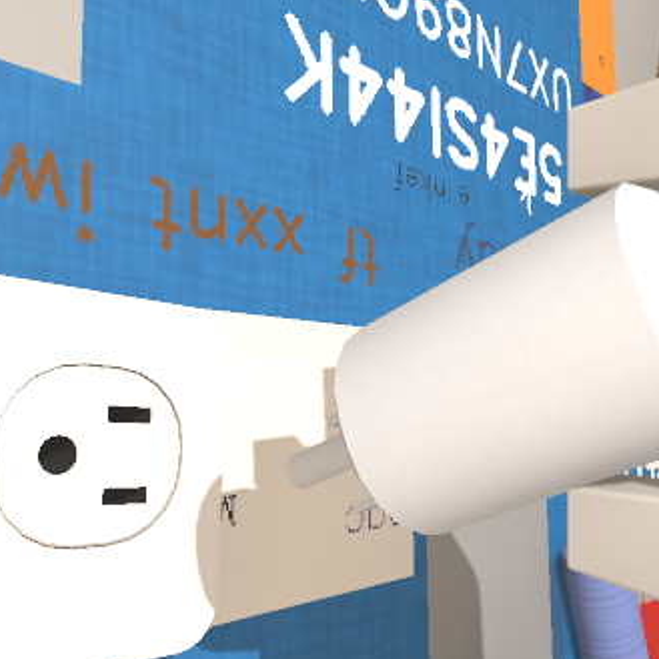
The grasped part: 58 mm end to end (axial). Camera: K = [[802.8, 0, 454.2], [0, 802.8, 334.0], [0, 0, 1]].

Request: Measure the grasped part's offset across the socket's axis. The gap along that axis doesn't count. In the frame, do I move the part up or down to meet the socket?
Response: up
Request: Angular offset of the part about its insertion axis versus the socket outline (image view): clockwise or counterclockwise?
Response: counterclockwise
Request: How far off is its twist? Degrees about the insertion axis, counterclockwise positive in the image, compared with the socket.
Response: +7
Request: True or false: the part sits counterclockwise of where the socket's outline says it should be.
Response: True.
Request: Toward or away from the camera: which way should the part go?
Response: Toward the camera
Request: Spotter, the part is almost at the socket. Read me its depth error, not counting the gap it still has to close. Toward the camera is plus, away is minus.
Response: -14 mm
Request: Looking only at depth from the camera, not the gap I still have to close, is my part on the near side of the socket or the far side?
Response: It's on the far side.
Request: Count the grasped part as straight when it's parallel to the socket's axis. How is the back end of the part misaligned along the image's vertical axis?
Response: Tilted up
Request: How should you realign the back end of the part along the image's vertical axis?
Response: Tilt it down
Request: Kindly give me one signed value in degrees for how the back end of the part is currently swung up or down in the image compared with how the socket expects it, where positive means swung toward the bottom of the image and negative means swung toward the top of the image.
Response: -18°
